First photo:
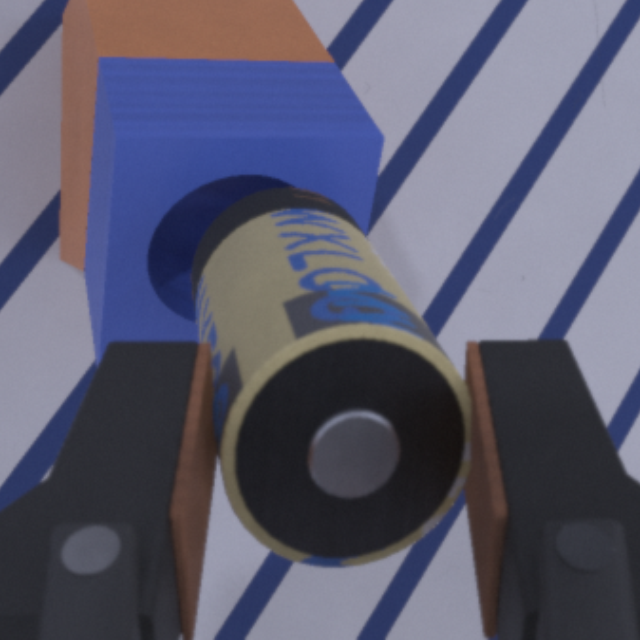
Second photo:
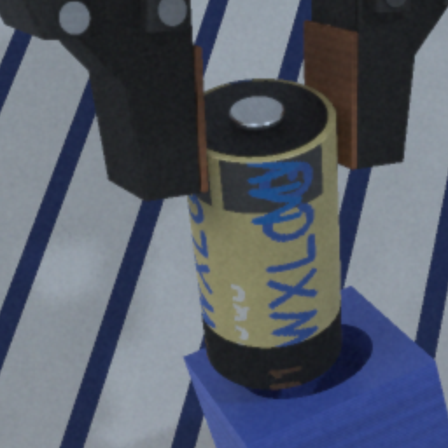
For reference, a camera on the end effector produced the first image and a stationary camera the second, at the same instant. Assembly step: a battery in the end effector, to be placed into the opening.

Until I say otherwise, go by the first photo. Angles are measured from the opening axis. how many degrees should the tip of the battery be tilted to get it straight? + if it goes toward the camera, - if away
+16°
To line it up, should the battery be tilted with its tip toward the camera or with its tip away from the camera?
Tilt it 16° with its tip toward the camera.
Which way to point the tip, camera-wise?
Toward the camera.
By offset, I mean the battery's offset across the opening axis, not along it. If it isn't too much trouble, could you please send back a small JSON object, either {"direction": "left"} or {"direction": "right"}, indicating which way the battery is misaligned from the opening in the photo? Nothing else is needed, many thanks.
{"direction": "right"}
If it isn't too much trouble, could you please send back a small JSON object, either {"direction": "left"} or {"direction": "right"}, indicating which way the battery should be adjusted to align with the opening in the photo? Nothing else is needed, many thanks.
{"direction": "left"}
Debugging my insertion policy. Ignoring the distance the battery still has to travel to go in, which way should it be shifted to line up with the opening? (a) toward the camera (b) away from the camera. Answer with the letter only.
a
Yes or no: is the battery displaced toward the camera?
No
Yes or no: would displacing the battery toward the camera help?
Yes
